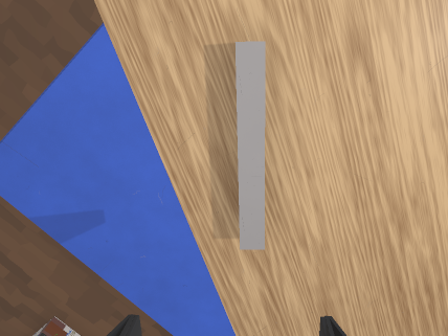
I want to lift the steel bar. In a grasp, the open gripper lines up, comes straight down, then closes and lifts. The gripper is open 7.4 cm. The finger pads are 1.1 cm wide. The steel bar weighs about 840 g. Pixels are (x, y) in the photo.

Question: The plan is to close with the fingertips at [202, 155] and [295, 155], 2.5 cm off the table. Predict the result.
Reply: It's held firmly, and lifts cleanly.
